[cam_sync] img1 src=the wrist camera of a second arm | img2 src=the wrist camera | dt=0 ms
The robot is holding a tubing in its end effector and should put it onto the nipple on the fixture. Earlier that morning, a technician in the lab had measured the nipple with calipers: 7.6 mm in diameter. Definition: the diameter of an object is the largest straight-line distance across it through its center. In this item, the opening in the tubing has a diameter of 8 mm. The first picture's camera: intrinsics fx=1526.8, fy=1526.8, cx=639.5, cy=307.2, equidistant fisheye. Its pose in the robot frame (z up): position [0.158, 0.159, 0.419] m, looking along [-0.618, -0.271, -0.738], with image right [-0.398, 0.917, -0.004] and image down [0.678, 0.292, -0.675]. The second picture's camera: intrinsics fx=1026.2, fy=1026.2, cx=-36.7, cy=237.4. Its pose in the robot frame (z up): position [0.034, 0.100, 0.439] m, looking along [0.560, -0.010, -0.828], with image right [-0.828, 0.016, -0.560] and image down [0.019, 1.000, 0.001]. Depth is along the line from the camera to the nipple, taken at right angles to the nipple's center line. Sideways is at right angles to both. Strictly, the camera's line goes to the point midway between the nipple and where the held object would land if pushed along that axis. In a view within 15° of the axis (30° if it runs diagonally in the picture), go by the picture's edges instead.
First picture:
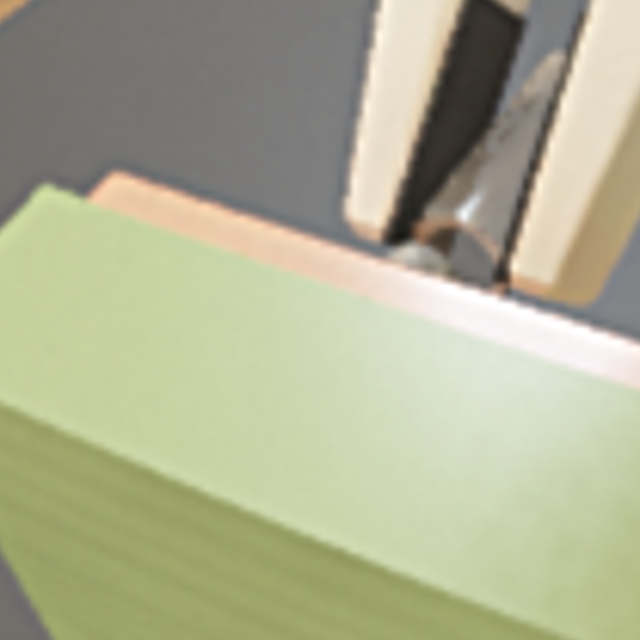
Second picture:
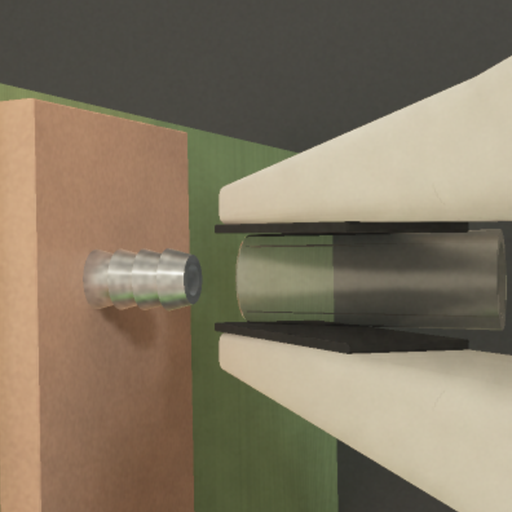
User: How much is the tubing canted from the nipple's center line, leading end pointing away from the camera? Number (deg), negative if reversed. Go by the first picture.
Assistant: -1
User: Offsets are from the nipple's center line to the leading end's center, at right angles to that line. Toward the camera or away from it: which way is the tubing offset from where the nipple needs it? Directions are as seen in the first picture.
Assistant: Away
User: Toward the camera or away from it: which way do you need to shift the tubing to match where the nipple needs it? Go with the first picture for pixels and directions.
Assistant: Toward
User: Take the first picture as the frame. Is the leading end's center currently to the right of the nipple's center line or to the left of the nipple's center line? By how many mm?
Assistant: right, 1.9 mm
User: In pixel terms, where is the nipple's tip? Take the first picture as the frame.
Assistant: (428, 269)
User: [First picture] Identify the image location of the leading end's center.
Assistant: (461, 260)
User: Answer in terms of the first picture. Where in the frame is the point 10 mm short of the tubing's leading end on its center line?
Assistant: (509, 194)
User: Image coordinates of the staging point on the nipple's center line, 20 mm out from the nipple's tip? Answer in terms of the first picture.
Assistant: (528, 132)
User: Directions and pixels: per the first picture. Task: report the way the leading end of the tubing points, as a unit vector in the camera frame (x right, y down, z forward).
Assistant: [-0.40, 0.66, -0.64]
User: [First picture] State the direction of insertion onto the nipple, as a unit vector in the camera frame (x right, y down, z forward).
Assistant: [-0.40, 0.68, -0.62]
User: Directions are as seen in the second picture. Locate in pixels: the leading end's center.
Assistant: (248, 278)
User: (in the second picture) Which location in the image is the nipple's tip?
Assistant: (193, 279)
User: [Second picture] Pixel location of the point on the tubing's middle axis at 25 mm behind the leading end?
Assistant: (481, 279)
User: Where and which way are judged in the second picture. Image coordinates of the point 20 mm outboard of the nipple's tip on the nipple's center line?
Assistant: (368, 280)
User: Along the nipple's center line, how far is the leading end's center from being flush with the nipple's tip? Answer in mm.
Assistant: 5.4 mm
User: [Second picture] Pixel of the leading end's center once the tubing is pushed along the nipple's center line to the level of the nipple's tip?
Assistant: (205, 278)
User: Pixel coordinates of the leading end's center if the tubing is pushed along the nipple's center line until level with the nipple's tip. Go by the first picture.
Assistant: (432, 299)
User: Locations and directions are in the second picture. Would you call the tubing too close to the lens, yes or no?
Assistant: No
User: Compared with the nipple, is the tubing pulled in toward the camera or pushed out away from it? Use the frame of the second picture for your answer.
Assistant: Pushed out
